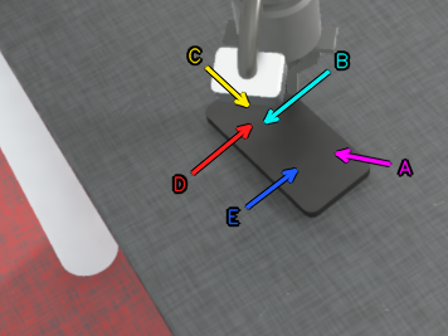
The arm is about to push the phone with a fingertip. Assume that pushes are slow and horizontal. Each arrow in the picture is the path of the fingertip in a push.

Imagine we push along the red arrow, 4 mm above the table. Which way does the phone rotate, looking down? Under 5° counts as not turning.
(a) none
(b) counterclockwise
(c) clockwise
c
